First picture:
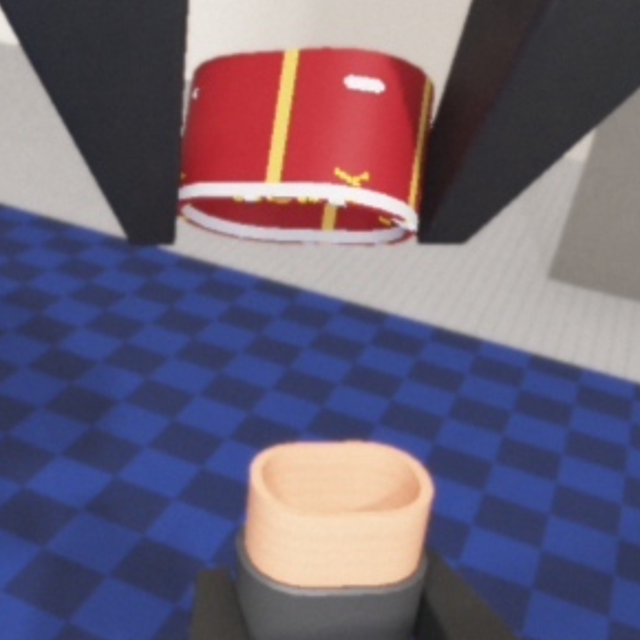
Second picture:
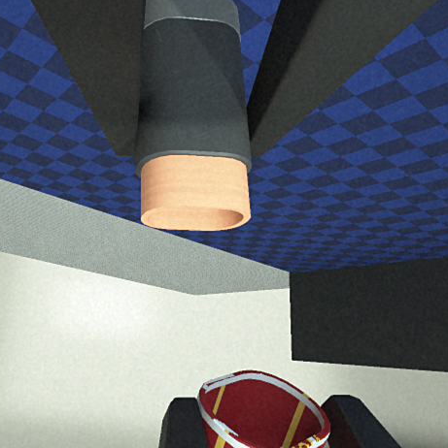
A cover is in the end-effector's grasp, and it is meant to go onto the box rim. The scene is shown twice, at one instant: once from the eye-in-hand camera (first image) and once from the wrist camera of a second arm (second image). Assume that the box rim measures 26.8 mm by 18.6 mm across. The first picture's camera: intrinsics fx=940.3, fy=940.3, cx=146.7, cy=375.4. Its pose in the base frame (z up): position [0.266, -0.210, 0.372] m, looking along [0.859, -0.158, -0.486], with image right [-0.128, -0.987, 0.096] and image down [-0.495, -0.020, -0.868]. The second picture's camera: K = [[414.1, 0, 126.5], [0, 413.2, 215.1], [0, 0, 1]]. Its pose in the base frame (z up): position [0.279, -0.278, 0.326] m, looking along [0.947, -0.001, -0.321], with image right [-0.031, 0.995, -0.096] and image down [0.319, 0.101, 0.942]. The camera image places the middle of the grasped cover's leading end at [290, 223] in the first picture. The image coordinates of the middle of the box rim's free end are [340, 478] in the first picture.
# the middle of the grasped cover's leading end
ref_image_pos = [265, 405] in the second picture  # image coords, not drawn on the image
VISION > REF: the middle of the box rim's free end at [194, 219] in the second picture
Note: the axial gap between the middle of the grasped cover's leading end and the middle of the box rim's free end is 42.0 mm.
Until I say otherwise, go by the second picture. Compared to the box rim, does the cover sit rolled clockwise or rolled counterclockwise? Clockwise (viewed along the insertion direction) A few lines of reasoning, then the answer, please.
Across its leading end, its midline runs from [225, 374] to [312, 443]
Matched to the box rim, that would run from [248, 374] to [286, 446]
So it's rolled about 34° clockwise
Answer: Clockwise
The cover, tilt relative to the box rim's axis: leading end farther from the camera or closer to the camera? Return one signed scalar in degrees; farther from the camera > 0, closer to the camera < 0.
-28
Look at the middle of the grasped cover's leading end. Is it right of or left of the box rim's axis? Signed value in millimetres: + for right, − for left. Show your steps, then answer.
Leading end at [265, 405], box rim at [194, 219]
Gap along the axis ≈ 42.0 mm
Pushed straight on, it lands at [248, 216]
Its miss has a component of 53.9 px right
Scale that way ≈ 4.17 px/mm
Offset = 53.9 / 4.17 = 12.9 mm
Answer: 12.9
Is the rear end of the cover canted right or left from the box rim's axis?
Left
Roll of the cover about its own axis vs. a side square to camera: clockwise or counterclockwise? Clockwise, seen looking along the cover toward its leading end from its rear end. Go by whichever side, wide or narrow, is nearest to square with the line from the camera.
Counterclockwise
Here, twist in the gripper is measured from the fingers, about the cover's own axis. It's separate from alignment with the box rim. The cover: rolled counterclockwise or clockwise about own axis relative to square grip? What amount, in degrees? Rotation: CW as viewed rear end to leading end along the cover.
Clockwise, 29°
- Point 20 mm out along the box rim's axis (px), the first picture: [356, 361]
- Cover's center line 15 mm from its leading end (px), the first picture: [307, 106]
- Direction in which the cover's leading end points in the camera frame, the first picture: [-0.15, 0.99, -0.06]
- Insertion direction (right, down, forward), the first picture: [-0.01, 0.87, 0.50]
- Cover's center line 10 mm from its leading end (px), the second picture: [250, 444]
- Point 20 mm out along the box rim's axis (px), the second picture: [198, 300]
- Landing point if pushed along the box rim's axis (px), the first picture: [264, 497]
